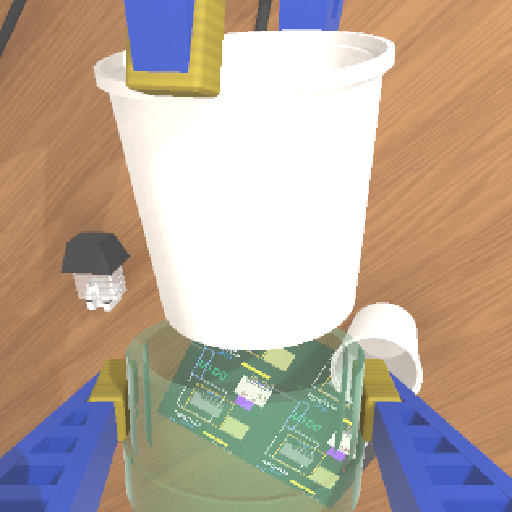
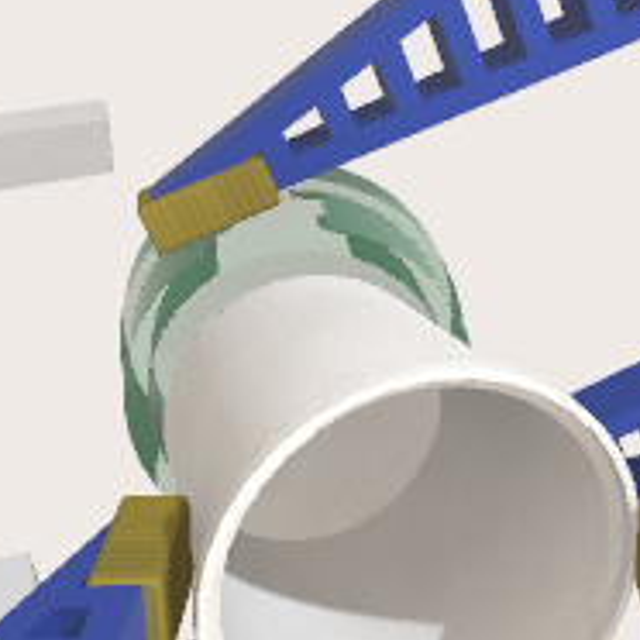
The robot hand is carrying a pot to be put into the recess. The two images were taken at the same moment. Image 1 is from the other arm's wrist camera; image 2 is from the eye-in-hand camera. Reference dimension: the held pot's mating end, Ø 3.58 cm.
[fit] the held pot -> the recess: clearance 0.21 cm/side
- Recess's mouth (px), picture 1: (245, 348)
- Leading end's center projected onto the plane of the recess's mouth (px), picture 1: (257, 350)
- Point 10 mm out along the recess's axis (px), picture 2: (309, 429)
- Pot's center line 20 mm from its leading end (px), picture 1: (252, 195)
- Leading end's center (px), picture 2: (309, 414)
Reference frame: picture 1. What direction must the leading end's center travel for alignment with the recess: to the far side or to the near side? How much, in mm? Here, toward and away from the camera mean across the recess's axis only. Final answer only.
1 mm to the far side
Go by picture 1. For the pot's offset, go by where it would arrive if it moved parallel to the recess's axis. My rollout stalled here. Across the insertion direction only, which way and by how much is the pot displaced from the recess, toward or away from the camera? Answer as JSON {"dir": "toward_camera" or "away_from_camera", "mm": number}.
{"dir": "toward_camera", "mm": 1}
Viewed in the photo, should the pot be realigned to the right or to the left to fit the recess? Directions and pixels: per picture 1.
Left
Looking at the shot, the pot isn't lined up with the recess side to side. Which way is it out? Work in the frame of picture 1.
Right
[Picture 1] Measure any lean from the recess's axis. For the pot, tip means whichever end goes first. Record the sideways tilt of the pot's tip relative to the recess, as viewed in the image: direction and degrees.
Right, 5°
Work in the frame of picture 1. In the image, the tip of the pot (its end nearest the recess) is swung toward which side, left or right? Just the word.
right
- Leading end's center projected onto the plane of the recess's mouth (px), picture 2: (303, 380)
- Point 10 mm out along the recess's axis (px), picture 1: (246, 300)
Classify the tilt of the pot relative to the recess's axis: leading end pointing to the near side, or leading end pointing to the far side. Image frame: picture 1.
Far side
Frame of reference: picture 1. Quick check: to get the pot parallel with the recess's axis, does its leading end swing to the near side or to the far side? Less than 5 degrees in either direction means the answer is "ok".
Near side
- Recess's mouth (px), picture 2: (303, 397)
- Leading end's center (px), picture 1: (258, 297)
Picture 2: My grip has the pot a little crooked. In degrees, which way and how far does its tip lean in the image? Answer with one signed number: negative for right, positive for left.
12°
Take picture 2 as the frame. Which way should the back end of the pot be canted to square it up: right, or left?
It should be canted left.
